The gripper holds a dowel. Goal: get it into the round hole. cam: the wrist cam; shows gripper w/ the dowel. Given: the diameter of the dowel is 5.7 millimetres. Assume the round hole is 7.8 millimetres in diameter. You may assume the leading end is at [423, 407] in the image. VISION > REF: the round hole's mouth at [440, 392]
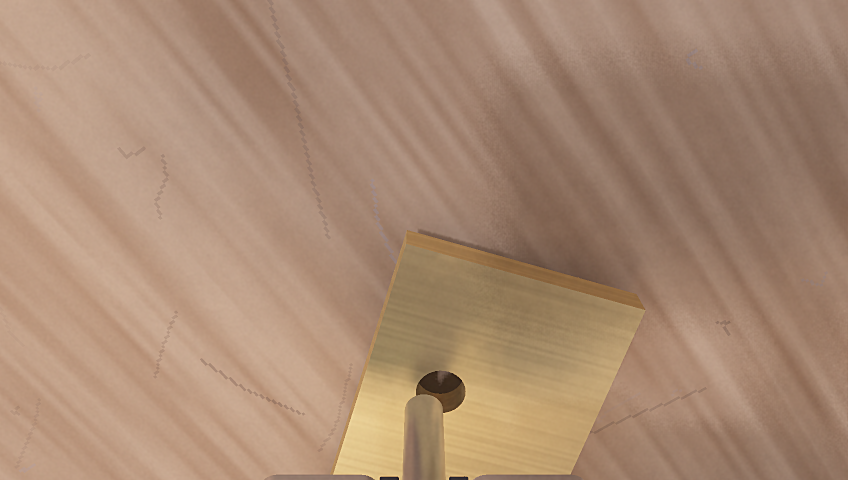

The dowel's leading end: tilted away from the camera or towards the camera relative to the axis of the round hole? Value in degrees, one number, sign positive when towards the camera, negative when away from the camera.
0.0
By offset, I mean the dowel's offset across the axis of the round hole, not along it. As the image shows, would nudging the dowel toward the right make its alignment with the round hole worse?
No
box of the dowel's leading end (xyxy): [410, 395, 437, 419]
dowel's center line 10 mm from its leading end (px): [423, 449]
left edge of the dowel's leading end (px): [409, 407]
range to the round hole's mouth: 12.5 cm
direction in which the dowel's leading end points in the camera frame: [0.00, -0.38, 0.92]
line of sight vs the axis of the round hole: 33.3 deg
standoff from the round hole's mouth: 4.6 mm
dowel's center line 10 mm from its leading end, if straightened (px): [423, 449]
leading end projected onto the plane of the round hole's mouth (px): [423, 390]
